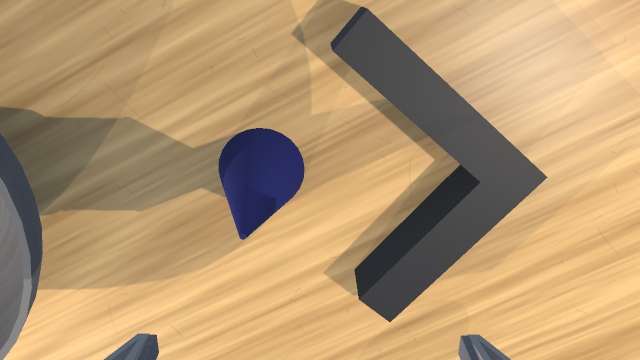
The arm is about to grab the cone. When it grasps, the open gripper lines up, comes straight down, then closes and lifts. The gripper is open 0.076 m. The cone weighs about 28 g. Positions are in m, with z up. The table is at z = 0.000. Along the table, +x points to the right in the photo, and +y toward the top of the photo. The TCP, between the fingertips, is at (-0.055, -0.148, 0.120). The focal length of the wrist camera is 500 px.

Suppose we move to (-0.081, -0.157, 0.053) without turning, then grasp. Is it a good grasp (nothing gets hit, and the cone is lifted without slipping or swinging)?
No.

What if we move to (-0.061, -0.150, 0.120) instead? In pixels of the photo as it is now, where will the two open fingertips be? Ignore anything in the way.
(133, 350) and (432, 351)

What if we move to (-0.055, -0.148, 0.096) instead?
(181, 289) and (437, 291)

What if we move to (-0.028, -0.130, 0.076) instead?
(273, 207) and (508, 208)

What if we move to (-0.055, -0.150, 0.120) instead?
(159, 348) and (458, 349)

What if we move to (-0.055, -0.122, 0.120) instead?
(145, 254) and (469, 256)
